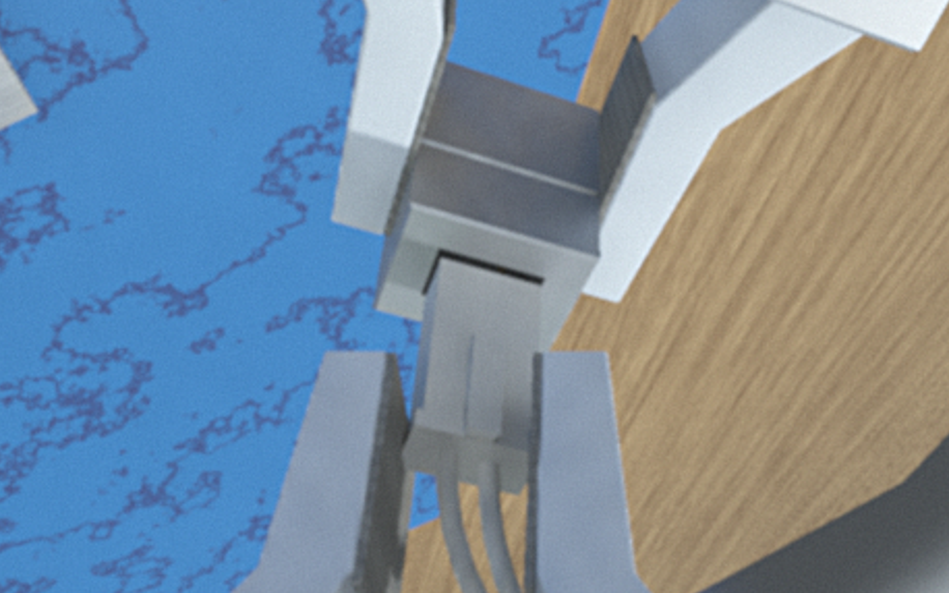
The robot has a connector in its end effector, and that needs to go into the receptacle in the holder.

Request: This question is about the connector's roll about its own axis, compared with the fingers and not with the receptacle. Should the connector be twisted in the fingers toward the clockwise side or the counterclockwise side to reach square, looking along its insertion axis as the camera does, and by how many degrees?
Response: the counterclockwise side, 22 degrees
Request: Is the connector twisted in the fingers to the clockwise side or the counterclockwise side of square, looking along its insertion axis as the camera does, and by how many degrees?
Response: the clockwise side, 22 degrees
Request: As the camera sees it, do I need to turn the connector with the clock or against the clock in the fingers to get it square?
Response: against
